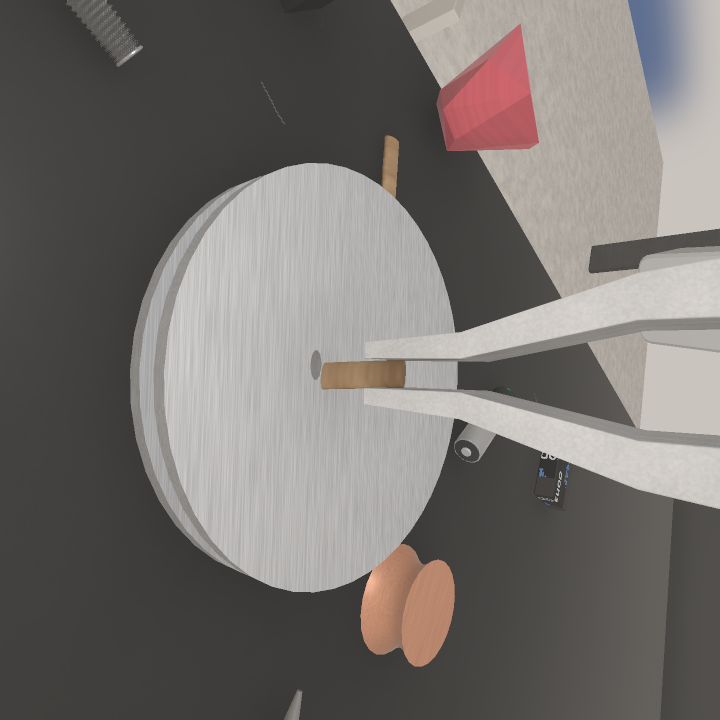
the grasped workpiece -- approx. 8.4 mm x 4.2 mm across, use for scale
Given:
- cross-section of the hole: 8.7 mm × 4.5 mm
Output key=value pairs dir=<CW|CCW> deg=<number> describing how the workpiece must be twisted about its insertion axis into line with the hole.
dir=CCW deg=20.2
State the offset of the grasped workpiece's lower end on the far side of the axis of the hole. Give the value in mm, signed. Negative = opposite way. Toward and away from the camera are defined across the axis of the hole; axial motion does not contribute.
0
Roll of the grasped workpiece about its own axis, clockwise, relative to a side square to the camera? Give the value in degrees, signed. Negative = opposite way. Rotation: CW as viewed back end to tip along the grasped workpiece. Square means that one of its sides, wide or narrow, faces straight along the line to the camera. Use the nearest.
21.6
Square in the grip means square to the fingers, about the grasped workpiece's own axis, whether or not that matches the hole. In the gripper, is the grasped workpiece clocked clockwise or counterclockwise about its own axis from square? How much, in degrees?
Clockwise, 20.8 deg
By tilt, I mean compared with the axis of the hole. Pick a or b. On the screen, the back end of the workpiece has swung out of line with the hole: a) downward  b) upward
b
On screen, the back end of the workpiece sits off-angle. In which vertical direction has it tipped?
Up
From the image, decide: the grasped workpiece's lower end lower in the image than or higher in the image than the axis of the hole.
Lower
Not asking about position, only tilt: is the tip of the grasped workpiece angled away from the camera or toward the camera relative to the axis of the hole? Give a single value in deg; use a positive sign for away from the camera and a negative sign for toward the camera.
-20.7
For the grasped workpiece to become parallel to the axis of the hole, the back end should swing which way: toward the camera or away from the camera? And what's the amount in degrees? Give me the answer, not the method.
Toward, 20.7 deg
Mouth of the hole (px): (316, 364)
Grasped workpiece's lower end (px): (323, 375)
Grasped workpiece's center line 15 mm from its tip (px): (372, 374)
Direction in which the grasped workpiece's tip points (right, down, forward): [-0.95, 0.04, 0.32]
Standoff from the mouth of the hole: 3 mm
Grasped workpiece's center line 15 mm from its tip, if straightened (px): (362, 377)
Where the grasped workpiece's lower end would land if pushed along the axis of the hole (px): (315, 375)
